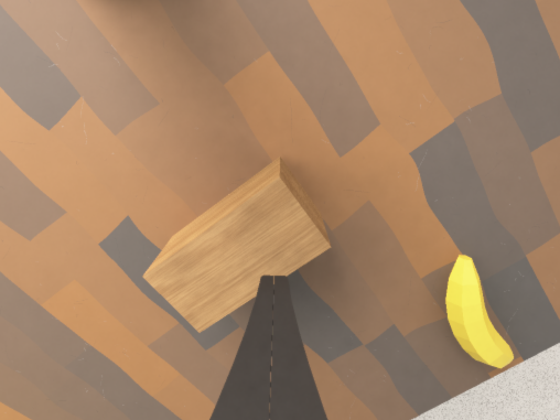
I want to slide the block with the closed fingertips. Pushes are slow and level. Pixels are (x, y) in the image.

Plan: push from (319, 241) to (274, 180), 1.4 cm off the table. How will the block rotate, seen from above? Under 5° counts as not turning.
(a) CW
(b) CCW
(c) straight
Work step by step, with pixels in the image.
In the image, it goes mostly up.
The center of mass is at (241, 240). Projected to the push's height, it's at (244, 230).
The push's line passes right of the center of mass.
Pushing up, right of the center of mass, turns it counterclockwise.
Answer: b
